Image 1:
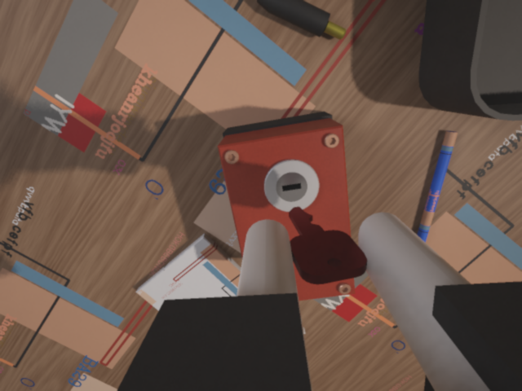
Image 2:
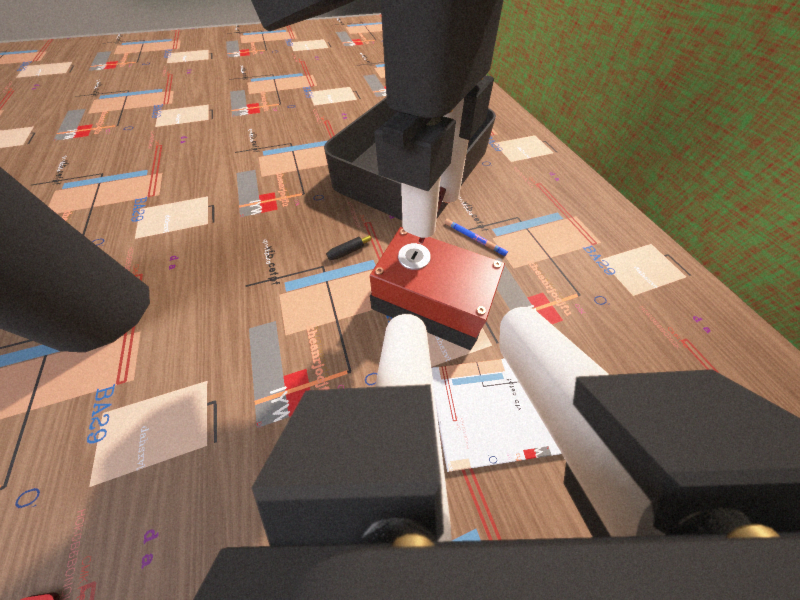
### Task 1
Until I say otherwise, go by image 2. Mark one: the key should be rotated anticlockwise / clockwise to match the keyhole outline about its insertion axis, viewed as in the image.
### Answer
anticlockwise

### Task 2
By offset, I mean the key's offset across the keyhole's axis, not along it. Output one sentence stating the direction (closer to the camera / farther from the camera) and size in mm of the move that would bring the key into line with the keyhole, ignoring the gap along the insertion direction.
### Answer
Move it 1.2 mm farther from the camera.

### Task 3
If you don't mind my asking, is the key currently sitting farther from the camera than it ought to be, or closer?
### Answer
closer

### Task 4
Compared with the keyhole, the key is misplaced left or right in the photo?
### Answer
Right

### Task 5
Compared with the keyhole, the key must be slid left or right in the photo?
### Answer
Left
